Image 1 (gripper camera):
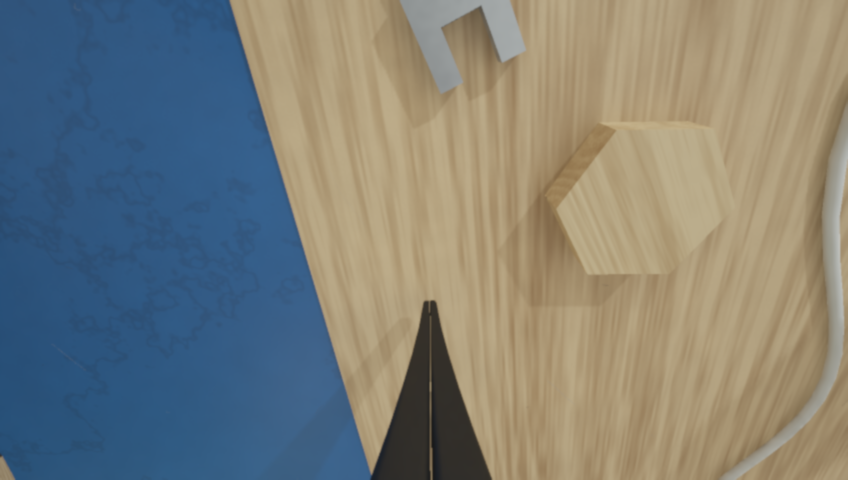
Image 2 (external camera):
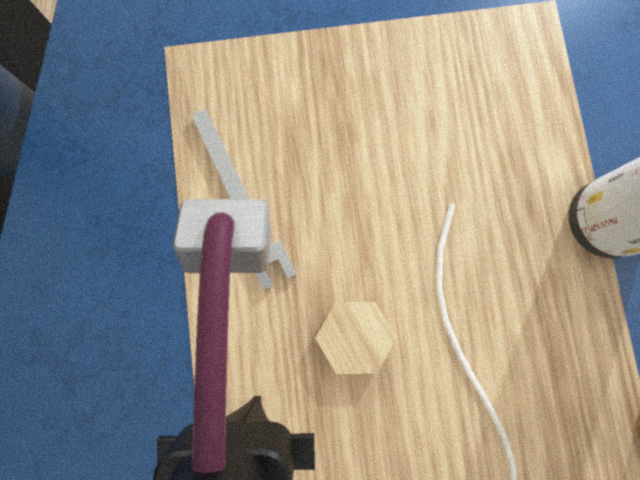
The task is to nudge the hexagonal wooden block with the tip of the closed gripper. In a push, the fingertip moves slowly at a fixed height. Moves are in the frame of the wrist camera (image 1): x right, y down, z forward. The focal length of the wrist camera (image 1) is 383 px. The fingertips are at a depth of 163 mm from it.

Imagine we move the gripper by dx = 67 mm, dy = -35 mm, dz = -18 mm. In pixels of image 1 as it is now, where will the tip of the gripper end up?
[606, 220]

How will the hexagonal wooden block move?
It slides along with almost no turn.

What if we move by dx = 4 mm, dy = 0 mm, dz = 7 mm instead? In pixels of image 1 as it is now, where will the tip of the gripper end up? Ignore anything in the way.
[437, 301]
